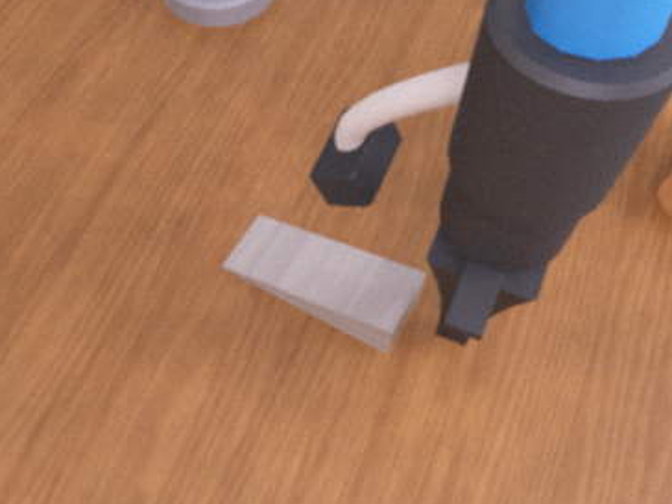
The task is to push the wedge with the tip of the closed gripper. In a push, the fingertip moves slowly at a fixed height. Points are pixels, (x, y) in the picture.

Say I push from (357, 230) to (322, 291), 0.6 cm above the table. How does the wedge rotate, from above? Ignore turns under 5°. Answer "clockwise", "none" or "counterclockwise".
counterclockwise

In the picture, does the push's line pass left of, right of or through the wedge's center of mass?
Left of it

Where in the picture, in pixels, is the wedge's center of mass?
(342, 285)
